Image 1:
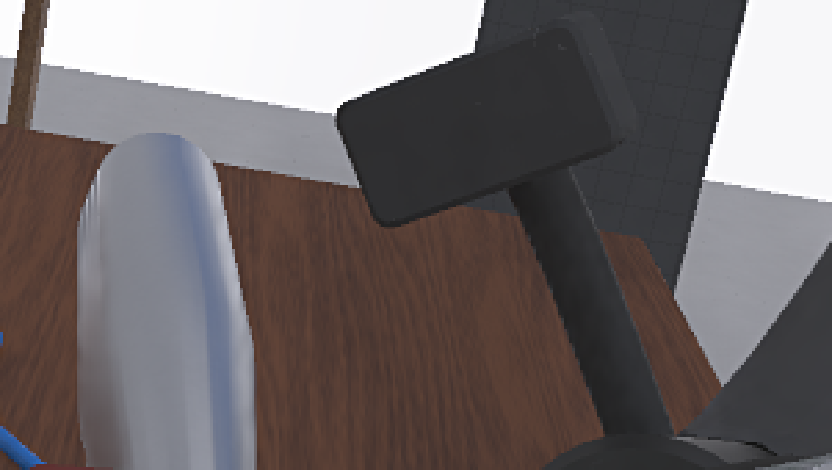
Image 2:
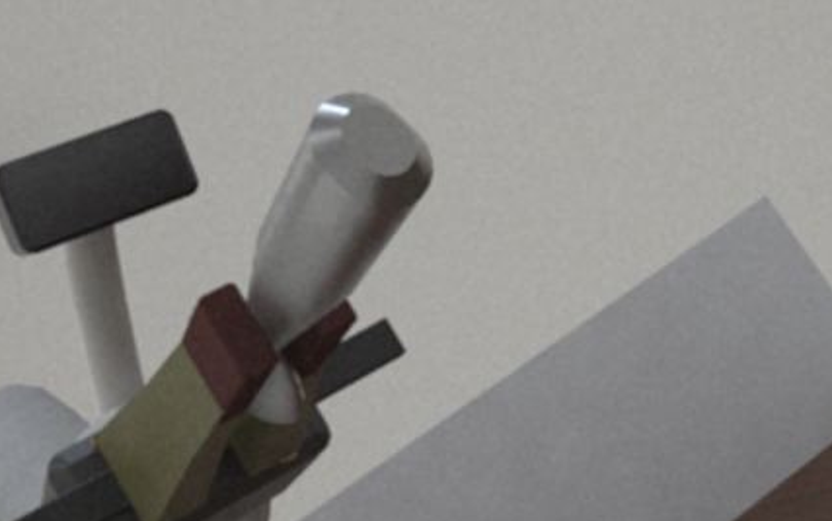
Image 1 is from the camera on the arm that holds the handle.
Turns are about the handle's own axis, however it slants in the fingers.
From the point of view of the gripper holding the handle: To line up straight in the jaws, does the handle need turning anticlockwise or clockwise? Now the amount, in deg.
Anticlockwise, 15 degrees
